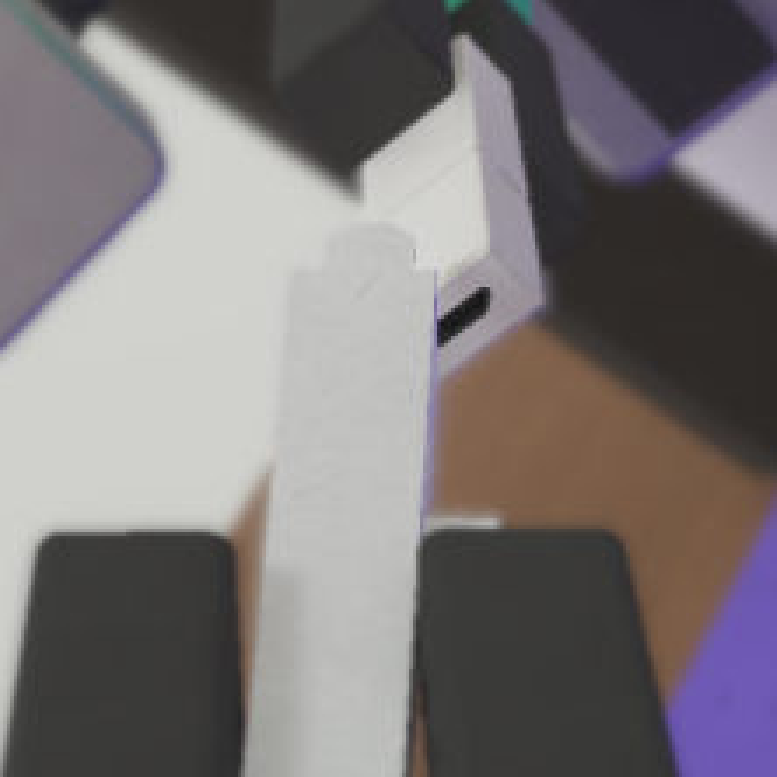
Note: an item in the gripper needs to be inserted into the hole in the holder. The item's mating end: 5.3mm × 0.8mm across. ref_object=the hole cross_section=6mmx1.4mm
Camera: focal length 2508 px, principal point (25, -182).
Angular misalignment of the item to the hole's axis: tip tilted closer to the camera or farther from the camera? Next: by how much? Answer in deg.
1° farther

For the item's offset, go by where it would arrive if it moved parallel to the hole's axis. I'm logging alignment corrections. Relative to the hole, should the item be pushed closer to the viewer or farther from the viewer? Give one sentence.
It should be pushed farther from the viewer.

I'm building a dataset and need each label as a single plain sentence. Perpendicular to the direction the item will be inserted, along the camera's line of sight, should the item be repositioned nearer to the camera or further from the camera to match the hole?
It should be repositioned further from the camera.

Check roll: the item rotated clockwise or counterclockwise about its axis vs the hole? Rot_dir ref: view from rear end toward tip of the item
Clockwise

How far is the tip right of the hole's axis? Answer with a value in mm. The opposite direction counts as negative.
-4.6

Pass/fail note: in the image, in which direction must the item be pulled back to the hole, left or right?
Right

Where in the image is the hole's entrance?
(454, 322)

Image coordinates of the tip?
(372, 224)

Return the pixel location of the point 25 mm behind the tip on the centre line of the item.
(356, 433)

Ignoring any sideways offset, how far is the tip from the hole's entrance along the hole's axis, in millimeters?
1.5 mm

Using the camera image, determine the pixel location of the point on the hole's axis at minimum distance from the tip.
(455, 334)

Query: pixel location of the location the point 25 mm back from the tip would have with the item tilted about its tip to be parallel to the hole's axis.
(377, 441)

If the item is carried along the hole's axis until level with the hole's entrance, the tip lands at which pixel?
(372, 213)
